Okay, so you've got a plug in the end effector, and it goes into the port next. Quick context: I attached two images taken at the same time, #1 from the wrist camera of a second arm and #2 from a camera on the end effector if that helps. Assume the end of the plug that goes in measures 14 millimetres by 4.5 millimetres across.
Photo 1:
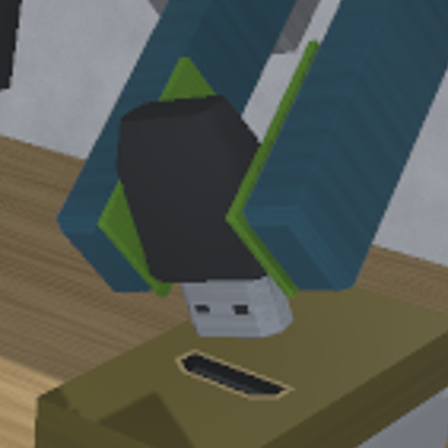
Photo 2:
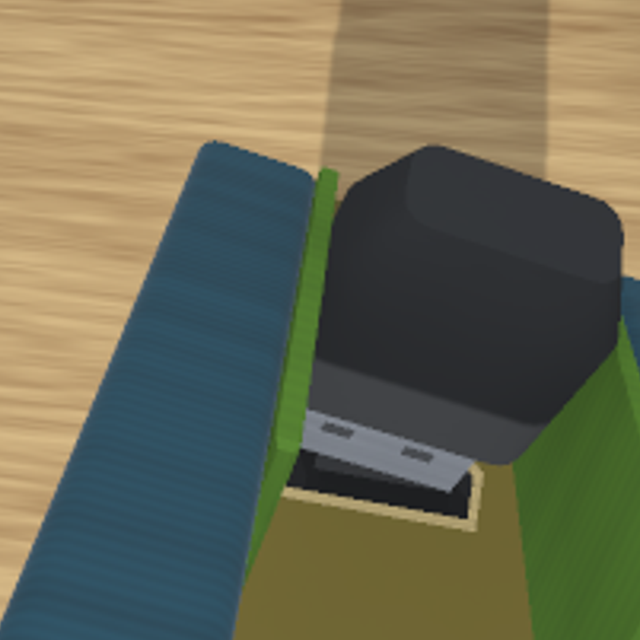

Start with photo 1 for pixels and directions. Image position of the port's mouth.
[228, 376]
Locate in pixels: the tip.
[239, 330]
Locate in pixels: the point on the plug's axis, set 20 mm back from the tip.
[196, 189]
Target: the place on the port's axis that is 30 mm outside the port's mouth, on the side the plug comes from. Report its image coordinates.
[253, 160]
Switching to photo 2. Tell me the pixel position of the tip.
[366, 438]
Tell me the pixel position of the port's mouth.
[382, 468]
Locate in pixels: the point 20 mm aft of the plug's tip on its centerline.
[455, 305]
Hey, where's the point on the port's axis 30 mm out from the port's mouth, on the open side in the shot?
[358, 325]
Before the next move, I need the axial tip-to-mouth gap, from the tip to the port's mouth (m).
0.0072
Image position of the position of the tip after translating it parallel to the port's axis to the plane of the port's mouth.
[371, 465]
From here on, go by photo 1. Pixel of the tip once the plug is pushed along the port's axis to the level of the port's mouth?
[234, 379]
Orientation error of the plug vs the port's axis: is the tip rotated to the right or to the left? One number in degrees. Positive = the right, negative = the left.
21
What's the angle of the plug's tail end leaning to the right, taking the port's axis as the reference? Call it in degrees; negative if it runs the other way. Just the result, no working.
-21
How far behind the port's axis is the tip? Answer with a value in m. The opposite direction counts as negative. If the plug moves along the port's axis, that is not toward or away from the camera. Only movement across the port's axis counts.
-0.0005
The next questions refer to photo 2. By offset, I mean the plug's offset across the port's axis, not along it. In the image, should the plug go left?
No
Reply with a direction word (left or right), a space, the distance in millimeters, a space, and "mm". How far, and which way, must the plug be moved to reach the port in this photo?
right 0.8 mm
